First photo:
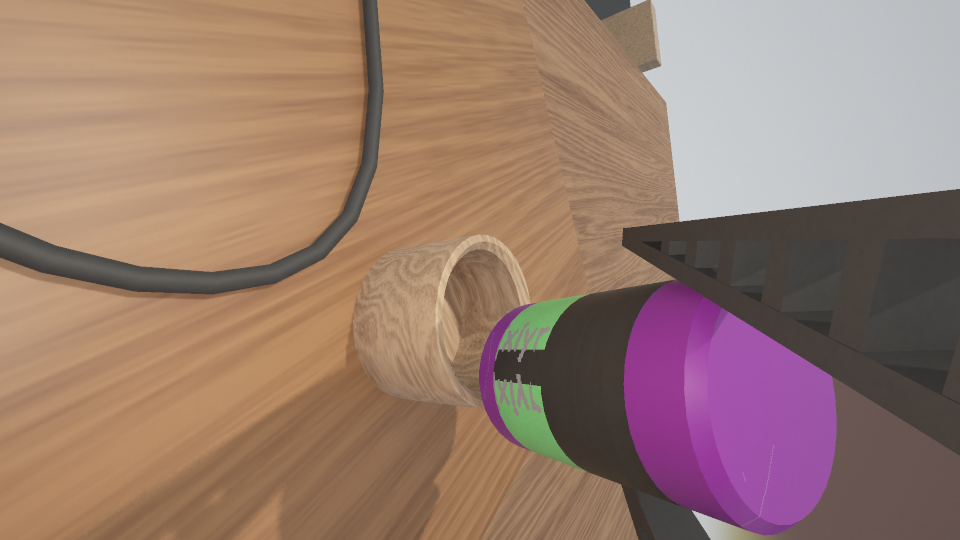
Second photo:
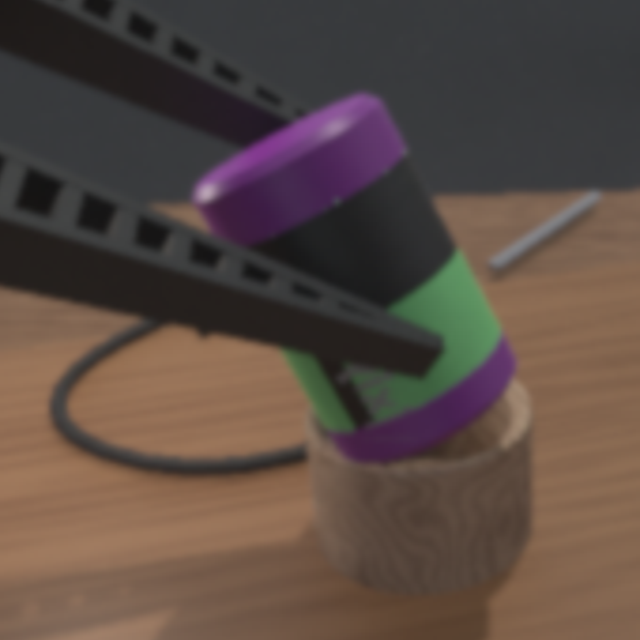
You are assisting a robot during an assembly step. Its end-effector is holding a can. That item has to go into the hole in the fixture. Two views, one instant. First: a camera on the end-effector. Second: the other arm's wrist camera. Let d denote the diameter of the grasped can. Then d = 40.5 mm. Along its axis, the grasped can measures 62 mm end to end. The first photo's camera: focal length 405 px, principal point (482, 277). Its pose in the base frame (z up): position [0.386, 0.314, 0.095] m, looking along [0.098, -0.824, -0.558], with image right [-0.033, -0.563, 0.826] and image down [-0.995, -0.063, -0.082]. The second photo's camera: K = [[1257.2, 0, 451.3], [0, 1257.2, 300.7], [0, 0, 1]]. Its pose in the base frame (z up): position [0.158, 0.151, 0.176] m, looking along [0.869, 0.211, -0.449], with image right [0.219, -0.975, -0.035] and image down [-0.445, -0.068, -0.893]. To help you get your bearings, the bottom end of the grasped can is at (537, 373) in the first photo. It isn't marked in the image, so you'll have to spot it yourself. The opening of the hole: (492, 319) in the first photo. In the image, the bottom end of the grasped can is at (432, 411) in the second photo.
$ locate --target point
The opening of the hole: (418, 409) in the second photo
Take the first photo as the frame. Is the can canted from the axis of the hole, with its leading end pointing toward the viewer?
no
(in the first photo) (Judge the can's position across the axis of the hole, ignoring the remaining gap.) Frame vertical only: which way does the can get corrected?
Toward the top
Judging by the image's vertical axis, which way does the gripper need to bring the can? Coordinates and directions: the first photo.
Up
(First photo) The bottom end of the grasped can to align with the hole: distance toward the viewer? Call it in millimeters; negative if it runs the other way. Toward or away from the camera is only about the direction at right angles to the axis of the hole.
+8.7
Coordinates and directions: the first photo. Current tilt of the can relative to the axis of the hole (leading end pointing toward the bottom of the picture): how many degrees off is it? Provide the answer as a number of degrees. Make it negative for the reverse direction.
+1
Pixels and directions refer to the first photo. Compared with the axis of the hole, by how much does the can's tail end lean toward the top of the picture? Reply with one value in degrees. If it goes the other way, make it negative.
+1
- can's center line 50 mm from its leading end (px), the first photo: (702, 388)
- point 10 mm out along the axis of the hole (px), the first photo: (523, 318)
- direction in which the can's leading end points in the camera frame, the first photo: [-0.48, 0.15, 0.86]
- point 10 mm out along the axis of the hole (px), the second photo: (416, 369)
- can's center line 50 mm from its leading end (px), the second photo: (313, 197)
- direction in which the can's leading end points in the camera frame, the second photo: [0.46, 0.85, 0.26]
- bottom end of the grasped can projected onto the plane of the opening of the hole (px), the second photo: (434, 452)
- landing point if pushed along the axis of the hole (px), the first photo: (508, 372)
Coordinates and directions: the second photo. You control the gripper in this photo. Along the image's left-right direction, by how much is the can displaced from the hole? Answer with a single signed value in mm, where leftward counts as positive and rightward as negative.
-2.9 mm
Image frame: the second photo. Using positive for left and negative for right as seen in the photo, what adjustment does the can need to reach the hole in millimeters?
+2.9 mm
